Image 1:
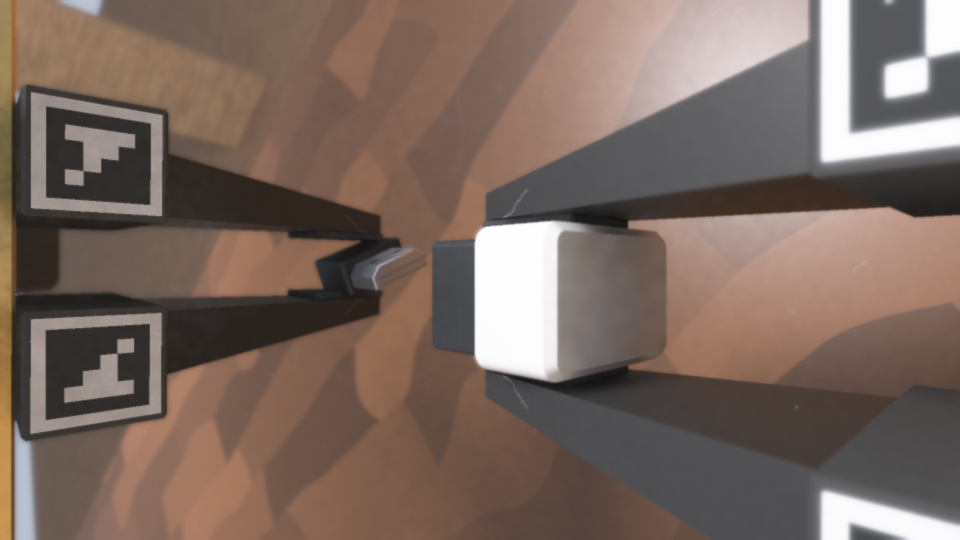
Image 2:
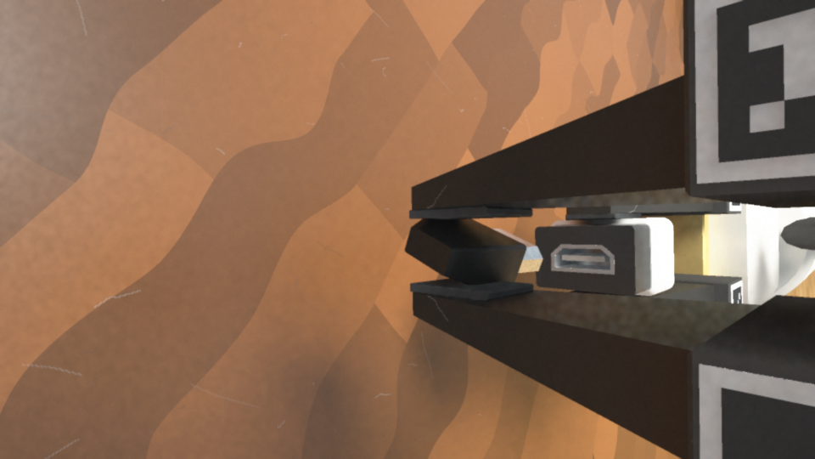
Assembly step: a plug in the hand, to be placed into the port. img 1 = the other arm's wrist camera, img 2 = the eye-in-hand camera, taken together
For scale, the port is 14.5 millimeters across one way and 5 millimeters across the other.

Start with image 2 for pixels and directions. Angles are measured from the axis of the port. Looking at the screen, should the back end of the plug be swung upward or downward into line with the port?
downward

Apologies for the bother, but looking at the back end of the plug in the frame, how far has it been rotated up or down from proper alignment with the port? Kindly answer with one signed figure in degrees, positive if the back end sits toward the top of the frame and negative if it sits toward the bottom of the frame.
+2°

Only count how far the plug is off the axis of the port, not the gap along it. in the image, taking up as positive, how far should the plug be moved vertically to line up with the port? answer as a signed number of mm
-5 mm

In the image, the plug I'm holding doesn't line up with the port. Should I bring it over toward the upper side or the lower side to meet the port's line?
lower

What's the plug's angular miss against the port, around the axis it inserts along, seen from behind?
22 degrees clockwise

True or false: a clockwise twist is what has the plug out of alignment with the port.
True
